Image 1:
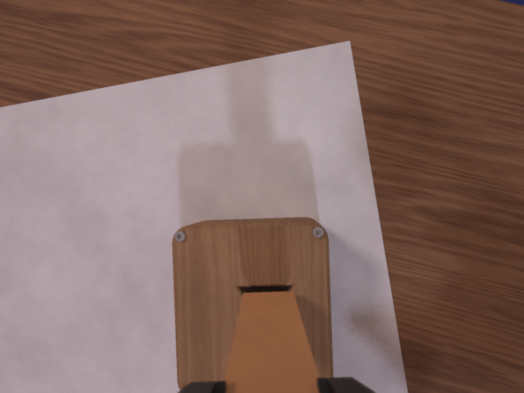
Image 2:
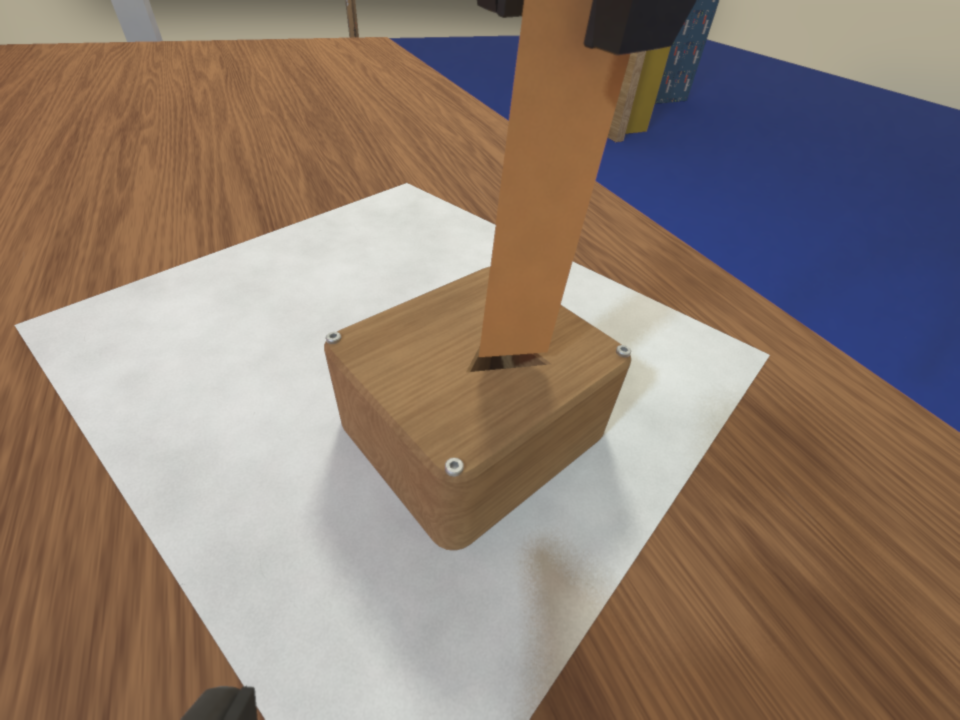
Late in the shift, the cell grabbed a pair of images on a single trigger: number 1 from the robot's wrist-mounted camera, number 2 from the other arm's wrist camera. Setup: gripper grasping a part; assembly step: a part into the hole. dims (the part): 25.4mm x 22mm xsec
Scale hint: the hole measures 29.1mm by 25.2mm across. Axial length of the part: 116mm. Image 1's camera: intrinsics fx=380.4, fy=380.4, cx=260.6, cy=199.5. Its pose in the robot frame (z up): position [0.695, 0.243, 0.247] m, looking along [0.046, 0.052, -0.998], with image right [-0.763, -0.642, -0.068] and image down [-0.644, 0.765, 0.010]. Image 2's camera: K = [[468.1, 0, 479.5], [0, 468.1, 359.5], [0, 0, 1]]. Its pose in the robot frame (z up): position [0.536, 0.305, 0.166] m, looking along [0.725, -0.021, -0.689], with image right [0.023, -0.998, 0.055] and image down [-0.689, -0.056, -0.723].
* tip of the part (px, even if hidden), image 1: (268, 305)
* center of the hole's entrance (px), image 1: (265, 302)
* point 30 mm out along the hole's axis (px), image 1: (261, 321)
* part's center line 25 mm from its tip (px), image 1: (269, 322)
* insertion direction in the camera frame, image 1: [0.07, -0.01, 1.00]
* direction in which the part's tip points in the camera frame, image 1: [0.01, -0.01, 1.00]
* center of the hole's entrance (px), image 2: (503, 351)
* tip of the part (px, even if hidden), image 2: (508, 342)
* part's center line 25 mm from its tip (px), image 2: (518, 288)
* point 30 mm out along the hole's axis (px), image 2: (511, 285)
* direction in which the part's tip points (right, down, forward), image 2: [-0.09, 0.69, 0.72]
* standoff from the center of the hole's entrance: 6 mm
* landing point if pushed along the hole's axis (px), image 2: (506, 354)
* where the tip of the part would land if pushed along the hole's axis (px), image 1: (269, 302)

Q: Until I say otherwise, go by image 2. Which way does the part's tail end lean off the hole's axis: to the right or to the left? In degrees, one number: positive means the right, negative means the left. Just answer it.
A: 2

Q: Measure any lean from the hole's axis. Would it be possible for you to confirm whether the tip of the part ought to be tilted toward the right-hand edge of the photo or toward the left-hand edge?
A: It ought to be tilted toward the right-hand edge.

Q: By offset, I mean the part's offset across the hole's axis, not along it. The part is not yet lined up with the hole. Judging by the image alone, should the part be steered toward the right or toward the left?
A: Toward the left

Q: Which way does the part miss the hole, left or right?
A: right

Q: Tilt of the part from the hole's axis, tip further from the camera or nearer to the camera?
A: further

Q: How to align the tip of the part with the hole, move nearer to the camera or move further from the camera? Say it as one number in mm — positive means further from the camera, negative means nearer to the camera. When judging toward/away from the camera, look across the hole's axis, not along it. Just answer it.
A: 1

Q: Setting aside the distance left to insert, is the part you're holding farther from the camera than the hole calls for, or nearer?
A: Nearer

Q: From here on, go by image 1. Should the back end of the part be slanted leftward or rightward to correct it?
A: It should be slanted leftward.

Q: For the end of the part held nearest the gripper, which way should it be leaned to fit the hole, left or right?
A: left
